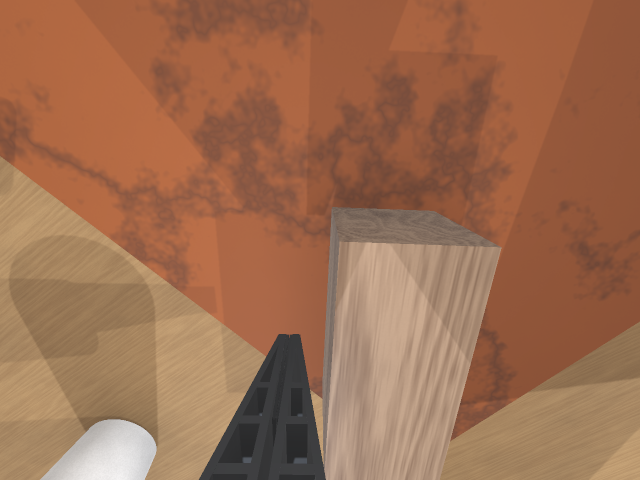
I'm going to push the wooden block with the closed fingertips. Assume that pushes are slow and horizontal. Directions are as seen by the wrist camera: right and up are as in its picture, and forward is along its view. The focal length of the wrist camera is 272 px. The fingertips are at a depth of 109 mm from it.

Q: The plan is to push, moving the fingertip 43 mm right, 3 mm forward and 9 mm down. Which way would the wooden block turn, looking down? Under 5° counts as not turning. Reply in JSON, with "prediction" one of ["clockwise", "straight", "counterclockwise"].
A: {"prediction": "straight"}

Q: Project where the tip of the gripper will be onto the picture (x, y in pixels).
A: [393, 370]

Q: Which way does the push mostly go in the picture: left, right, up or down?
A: right
